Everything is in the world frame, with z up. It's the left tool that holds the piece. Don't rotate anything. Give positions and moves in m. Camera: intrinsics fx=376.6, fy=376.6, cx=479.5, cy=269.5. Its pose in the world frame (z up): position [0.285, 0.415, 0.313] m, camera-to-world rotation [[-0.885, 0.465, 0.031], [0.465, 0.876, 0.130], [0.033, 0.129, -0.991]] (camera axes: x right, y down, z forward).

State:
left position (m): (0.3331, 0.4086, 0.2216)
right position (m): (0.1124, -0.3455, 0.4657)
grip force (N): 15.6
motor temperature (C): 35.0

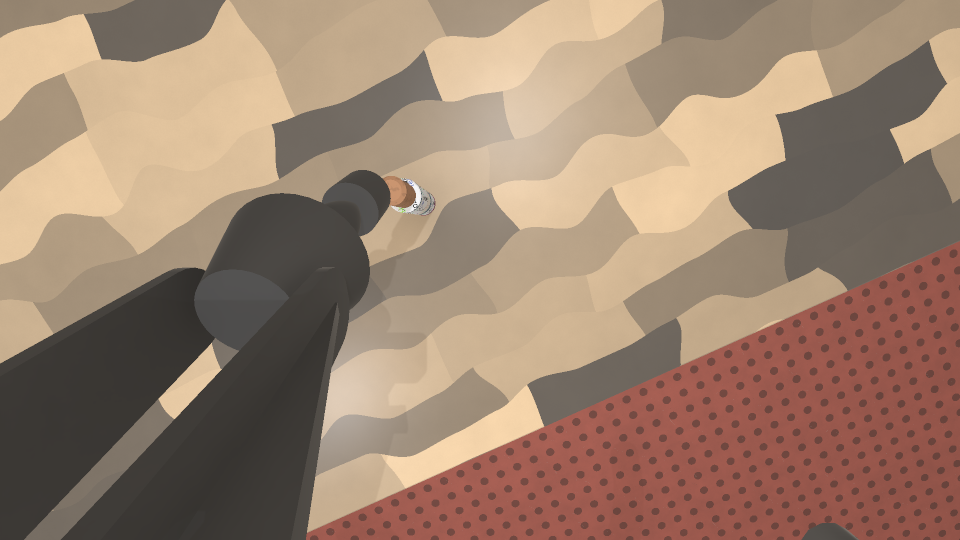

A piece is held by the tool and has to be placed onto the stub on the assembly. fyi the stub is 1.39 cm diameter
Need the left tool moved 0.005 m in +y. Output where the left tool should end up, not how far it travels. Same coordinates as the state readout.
(0.3331, 0.4136, 0.2216)
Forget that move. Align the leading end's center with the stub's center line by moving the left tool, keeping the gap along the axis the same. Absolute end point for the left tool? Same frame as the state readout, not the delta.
(0.3251, 0.4094, 0.2216)
